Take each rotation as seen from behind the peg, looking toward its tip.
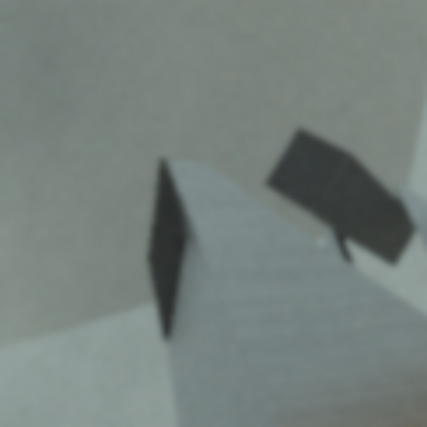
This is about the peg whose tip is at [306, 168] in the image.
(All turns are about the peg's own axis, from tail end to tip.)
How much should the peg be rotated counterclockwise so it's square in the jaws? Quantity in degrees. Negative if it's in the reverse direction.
31.2

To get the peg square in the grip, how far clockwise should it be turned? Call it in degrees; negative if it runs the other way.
-31.2
